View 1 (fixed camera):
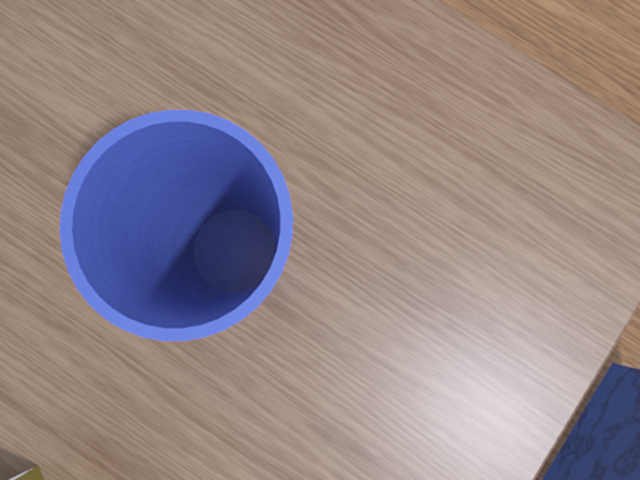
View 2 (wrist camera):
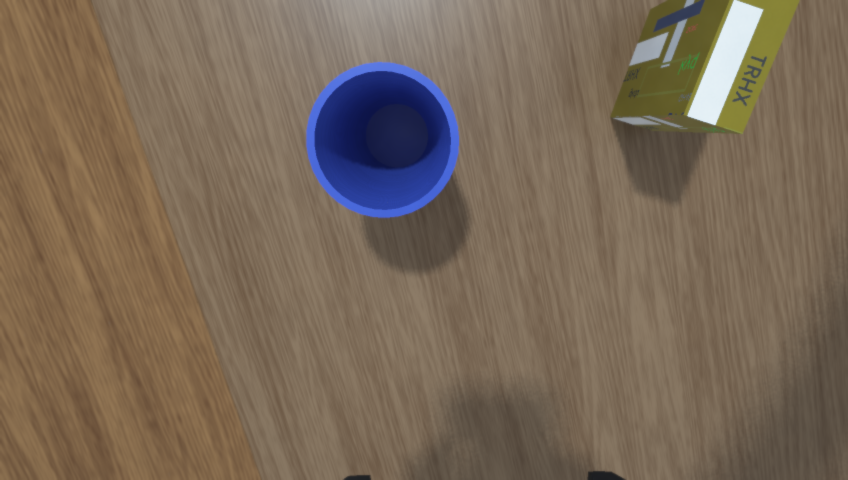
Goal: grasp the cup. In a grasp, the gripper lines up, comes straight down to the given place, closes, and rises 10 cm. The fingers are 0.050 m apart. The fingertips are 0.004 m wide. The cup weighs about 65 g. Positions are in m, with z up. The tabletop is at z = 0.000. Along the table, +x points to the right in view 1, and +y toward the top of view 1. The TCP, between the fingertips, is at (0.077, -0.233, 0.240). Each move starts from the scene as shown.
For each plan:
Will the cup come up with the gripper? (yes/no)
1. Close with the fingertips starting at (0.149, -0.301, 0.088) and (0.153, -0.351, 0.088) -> no
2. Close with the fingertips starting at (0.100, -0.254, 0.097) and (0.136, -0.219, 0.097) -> no
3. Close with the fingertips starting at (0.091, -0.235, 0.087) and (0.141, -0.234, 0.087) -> no
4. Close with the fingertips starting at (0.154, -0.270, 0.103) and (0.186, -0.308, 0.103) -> yes
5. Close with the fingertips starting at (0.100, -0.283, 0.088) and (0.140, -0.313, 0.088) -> no
